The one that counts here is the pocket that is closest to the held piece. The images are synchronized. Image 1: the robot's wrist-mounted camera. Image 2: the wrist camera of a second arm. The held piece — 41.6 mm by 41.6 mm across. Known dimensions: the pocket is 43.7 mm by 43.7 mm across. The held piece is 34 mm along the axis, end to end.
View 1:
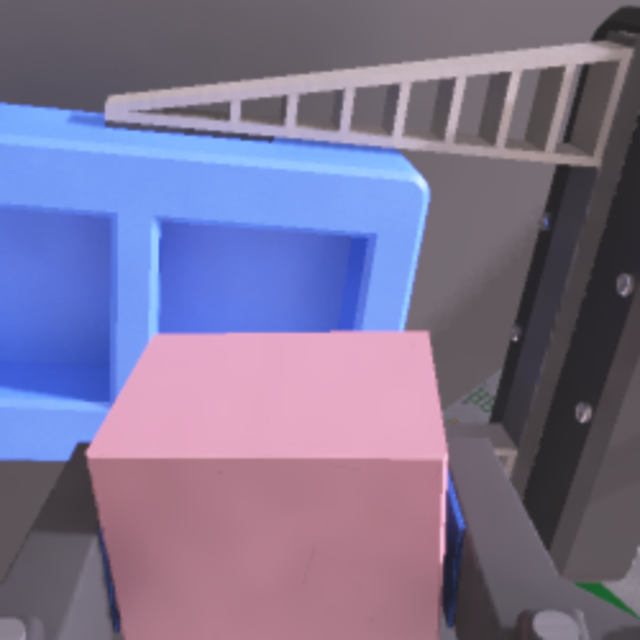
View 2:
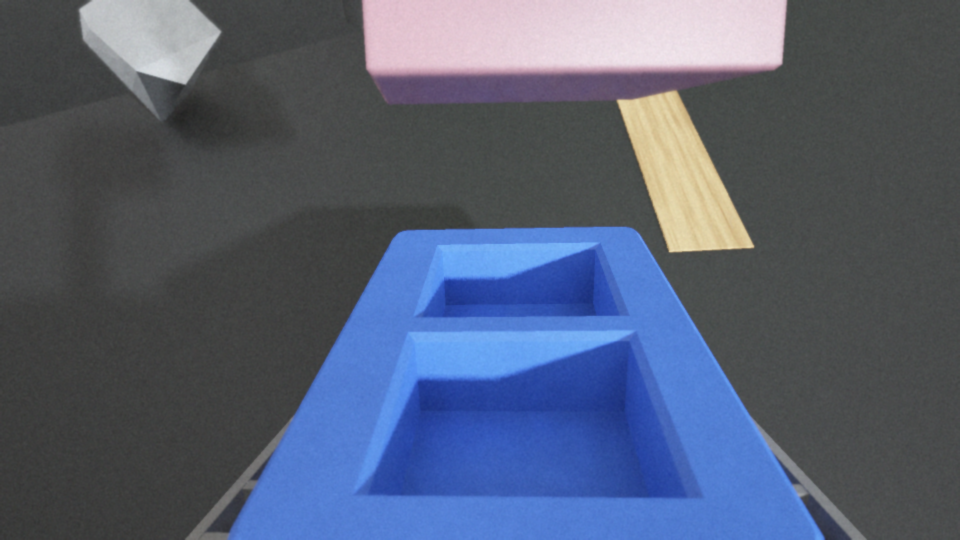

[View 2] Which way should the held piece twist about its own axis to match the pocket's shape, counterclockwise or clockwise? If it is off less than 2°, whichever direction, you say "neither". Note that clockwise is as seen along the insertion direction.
clockwise
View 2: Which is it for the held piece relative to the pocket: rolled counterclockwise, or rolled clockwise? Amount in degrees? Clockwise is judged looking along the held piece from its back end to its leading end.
counterclockwise, 9°
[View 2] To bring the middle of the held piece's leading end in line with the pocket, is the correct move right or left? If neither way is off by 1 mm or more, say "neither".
left
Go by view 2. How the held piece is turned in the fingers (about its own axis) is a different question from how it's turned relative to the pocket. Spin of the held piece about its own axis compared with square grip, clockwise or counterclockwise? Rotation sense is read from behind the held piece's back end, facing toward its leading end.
counterclockwise
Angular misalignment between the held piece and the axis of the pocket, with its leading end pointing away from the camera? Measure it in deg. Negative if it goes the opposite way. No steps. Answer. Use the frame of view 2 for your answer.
-10
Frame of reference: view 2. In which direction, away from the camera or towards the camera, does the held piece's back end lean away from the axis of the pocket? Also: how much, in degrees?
away, 10°
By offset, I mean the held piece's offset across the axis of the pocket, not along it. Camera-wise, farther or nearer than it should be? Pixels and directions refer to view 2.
Nearer
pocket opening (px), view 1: (257, 327)
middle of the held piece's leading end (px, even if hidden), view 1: (296, 447)
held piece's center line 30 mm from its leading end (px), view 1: (277, 574)
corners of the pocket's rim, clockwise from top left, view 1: (159, 223), (369, 240), (341, 416), (152, 407)
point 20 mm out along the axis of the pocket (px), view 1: (262, 370)
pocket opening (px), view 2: (522, 396)
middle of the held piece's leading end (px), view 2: (538, 90)
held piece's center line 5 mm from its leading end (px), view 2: (538, 50)
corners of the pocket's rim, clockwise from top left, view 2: (414, 335), (629, 334), (689, 490), (366, 487)
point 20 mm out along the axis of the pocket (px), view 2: (521, 288)
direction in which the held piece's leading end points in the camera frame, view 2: [0.02, 0.98, 0.21]
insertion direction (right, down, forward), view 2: [0.03, 0.93, 0.38]
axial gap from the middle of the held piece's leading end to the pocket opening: 50 mm
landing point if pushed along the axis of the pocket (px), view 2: (537, 408)
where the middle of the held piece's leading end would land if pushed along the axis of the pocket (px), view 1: (273, 318)
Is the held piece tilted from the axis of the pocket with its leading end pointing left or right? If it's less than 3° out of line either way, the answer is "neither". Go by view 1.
right
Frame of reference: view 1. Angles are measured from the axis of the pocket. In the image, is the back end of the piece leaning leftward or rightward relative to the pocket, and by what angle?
Leftward, 10°
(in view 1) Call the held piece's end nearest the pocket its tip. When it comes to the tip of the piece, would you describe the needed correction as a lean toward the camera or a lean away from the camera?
Toward
